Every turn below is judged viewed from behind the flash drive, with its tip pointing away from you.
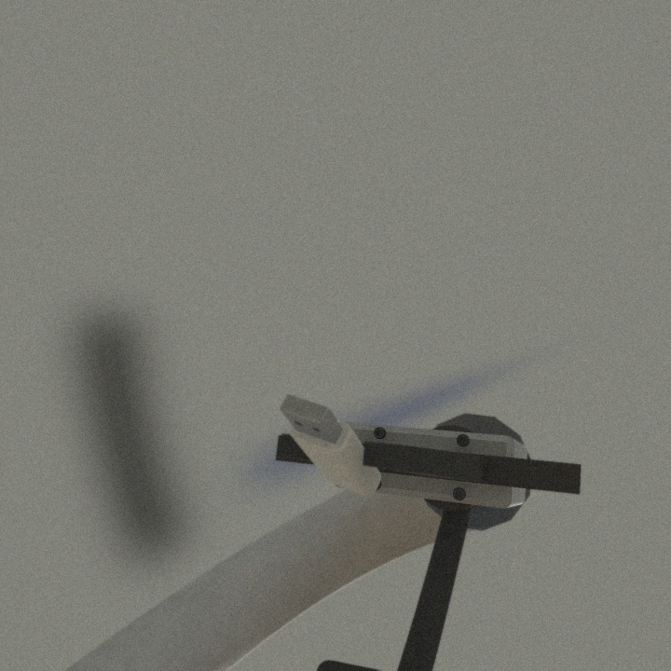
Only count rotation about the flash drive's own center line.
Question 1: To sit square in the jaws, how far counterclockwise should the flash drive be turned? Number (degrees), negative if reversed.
-13
